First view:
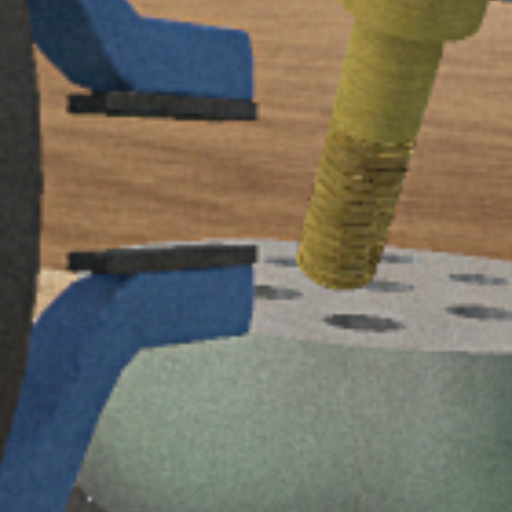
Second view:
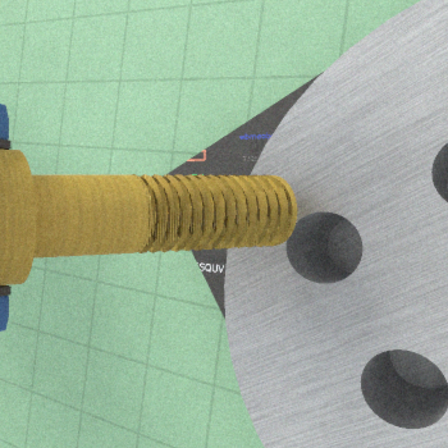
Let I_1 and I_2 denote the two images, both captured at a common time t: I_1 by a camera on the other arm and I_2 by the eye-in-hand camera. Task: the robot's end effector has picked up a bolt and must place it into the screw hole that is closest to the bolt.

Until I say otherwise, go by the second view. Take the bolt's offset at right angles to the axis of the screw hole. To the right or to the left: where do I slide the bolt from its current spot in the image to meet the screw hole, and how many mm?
To the right, 8.8 mm
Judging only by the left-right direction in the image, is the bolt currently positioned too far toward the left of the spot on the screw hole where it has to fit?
Yes
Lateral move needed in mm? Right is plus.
8.8 mm
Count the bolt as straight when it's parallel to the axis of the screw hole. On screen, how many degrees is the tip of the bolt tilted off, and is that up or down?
2°, up
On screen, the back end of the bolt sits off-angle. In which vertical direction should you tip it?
Up
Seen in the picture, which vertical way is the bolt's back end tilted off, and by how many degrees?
Down, 2°
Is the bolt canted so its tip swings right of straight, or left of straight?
Right
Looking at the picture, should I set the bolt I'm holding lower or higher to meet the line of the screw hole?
lower
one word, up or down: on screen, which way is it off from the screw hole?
up
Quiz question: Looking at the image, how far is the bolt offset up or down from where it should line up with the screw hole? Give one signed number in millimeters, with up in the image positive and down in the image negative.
+10.2 mm
